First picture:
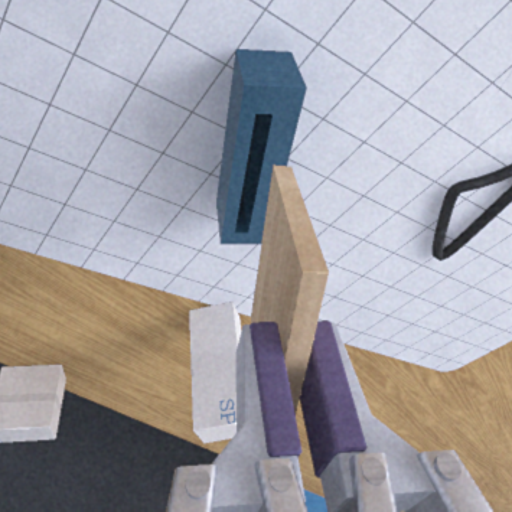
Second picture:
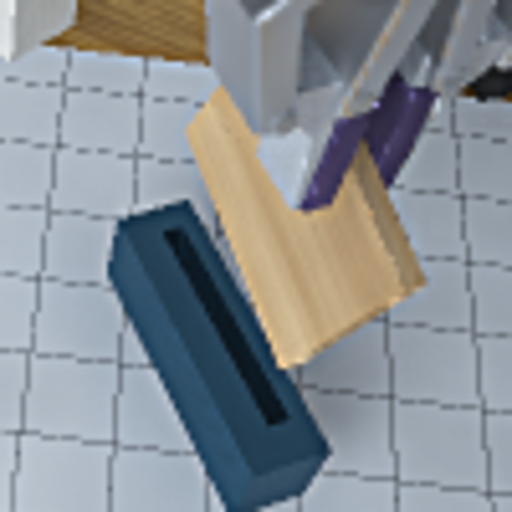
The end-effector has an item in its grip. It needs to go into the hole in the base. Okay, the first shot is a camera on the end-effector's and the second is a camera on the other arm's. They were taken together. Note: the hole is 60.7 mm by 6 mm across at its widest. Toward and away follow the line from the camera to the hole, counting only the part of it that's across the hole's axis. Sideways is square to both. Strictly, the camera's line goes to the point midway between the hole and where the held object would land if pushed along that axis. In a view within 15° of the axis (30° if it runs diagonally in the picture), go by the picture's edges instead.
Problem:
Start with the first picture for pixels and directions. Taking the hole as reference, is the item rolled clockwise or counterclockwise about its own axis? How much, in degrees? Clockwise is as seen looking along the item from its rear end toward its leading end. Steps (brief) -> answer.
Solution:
Across its leading end, its midline runs from x=261, y=247 to x=277, y=248
Matched to the hole, that would run from x=261, y=247 to x=277, y=248
So it's rolled about 0°
Answer: 0°
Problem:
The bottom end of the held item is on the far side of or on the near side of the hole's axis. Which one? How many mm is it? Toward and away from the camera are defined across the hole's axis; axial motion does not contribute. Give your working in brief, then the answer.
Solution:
The first picture: leading end at x=269, y=247, hole at x=251, y=180
The second picture: leading end at x=241, y=245, hole at x=223, y=321
Let g be the gap along the axis, d the offset away from the first picture's camera, and s the offset to the right in the first picture
s ≈ 1.5 mm
In the first picture it looks 23.1 mm out along the axis: 0.69 g + 0.72 d = 23.1
In the second picture it looks -2.3 mm across the axis (right is positive): -0.87 d - 0.5 s = -2.3
Solving: g = 31.6 mm, d = 1.8 mm
Answer: 1.8 mm to the far side
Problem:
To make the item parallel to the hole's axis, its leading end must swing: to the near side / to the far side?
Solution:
near side
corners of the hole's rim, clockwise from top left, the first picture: x=255, y=113, x=273, y=114, x=248, y=232, x=234, y=232
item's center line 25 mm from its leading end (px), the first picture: x=278, y=300
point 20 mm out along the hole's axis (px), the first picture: x=259, y=219
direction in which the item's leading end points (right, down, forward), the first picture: [-0.01, -0.43, 0.90]
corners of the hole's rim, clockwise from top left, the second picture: x=162, y=232, x=182, y=226, x=290, y=419, x=268, y=426
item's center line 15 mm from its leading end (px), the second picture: x=270, y=218
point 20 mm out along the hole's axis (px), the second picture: x=241, y=276
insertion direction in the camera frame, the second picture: [-0.04, 0.51, 0.86]
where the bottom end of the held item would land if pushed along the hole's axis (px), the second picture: x=214, y=319
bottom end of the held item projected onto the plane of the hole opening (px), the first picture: x=256, y=182
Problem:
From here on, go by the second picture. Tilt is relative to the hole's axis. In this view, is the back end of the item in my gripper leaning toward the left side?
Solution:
No
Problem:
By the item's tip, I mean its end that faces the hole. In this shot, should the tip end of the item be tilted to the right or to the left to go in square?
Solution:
It should be tilted to the right.
